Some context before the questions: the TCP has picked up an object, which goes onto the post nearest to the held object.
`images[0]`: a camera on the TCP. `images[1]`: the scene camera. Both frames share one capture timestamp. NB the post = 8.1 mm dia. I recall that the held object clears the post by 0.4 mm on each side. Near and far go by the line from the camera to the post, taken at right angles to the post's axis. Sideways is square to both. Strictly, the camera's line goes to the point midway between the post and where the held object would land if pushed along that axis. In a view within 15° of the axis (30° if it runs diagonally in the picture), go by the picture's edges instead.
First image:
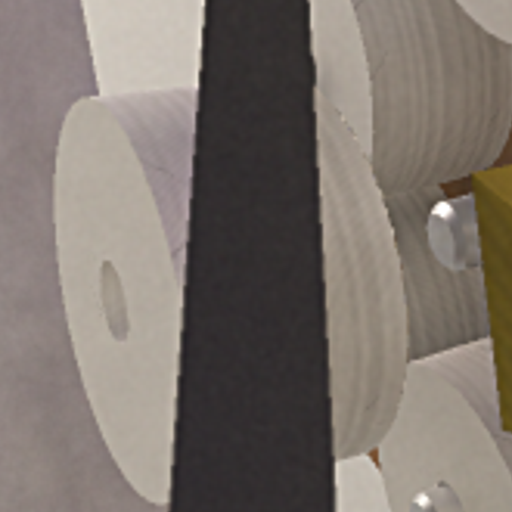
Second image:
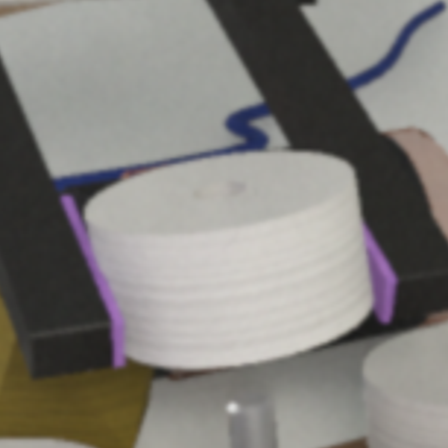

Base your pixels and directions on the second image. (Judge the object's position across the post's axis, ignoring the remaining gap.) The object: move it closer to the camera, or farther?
Farther

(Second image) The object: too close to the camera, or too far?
Too close

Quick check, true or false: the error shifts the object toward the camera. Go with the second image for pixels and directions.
True

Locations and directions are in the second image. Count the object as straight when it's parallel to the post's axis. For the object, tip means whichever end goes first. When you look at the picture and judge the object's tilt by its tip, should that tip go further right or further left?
The tip should go further left.
